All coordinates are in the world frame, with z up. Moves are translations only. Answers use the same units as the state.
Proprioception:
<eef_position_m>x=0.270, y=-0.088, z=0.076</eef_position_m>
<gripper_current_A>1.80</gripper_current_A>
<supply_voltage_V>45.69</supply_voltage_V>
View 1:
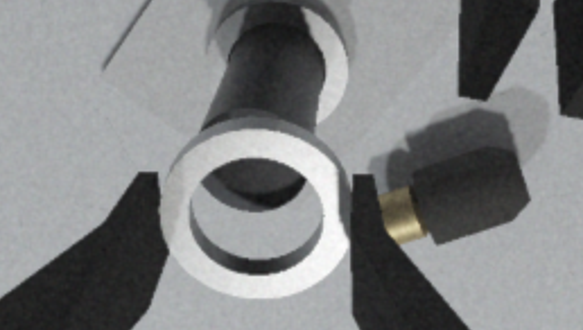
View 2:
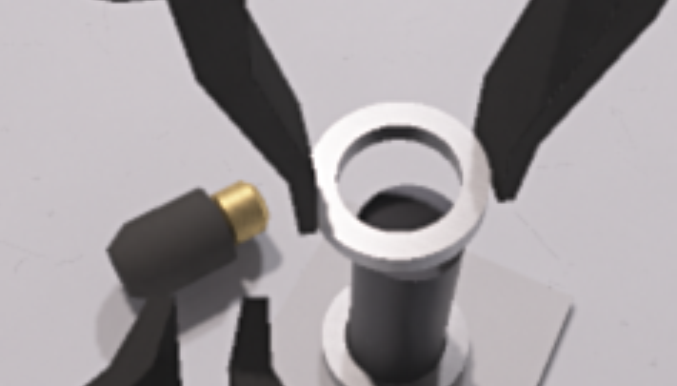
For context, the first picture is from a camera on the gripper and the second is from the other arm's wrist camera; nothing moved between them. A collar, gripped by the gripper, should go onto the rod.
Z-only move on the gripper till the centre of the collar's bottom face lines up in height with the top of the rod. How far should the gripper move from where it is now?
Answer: x=0.000, y=0.000, z=-0.010
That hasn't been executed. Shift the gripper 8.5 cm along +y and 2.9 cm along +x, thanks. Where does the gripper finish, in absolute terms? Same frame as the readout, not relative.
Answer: x=0.299, y=-0.003, z=0.076
